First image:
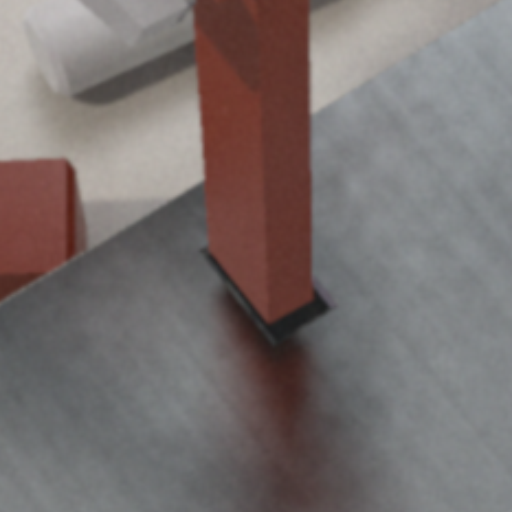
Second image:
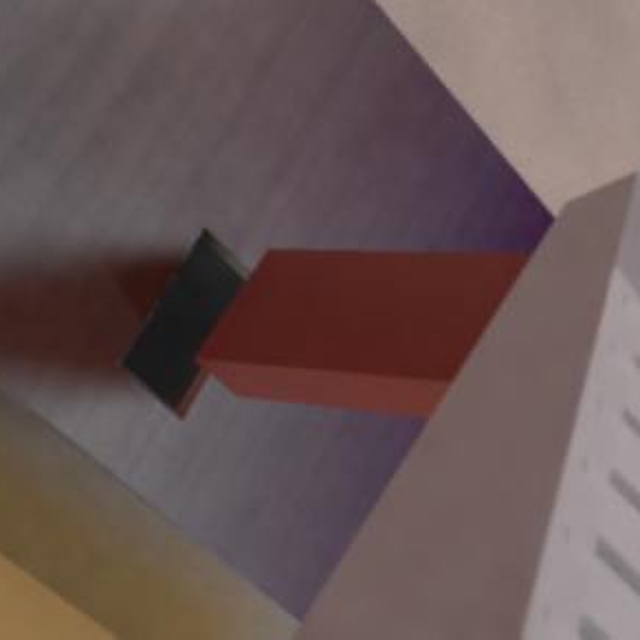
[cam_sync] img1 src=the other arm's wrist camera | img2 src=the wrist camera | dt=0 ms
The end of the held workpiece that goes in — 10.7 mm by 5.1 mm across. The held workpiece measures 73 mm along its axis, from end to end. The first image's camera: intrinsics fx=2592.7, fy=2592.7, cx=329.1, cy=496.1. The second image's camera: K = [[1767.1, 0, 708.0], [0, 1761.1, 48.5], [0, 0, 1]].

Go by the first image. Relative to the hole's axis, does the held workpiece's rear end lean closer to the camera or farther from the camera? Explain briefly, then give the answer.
If it were straight, the held workpiece would be seen about 29° from end-on
It's seen about 36° from end-on
Its rear end leans 36 - 29 = 7° farther from the camera, so its tip points closer to the camera
Answer: Farther

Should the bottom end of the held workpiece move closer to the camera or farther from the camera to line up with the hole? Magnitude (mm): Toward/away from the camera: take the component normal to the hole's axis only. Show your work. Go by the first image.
The first image: tip at (260, 278), hole at (268, 278)
The second image: tip at (246, 321), hole at (193, 322)
Let g be the gap along the axis, d the offset away from the first image's camera, and s the offset to the right in the first image
s ≈ -0.8 mm
In the first image it looks 0.0 mm out along the axis: 0.49 g + 0.87 d = 0.0
In the second image it looks 4.1 mm out along the axis: 0.64 g - 0.69 d - 0.33 s = 4.1
Solving: g = 3.7 mm, d = -2.1 mm
Answer: Farther, 2.1 mm

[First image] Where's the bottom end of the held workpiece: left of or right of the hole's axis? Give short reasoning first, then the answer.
Tip at (260, 278), hole at (268, 278)
Gap along the axis ≈ 3.7 mm
Pushed straight in, it lands at (262, 297)
Its miss has a component of 7.9 px left
Scale that way ≈ 10.04 px/mm
Offset = 7.9 / 10.04 = 0.8 mm
Answer: Left

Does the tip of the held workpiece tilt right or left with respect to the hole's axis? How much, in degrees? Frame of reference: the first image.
Left, 1°
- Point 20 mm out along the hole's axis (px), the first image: (261, 171)
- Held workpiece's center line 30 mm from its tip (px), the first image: (252, 80)
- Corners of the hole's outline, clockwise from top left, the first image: (206, 251), (261, 218), (331, 304), (276, 339)
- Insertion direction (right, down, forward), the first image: [0.01, 0.42, 0.91]
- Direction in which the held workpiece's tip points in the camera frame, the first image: [0.00, 0.51, 0.86]
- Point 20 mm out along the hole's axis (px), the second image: (374, 326)
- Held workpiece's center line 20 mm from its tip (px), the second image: (411, 332)
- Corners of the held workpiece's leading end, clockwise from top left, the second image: (263, 261), (291, 288), (229, 382), (199, 355)
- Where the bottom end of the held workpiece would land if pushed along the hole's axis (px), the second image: (215, 320)

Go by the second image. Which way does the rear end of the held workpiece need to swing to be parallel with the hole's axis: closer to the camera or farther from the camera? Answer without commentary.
Farther

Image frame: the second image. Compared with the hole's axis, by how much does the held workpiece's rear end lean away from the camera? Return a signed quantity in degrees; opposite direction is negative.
-6

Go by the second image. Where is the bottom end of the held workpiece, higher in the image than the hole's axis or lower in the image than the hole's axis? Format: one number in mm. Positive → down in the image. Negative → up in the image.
-0.2
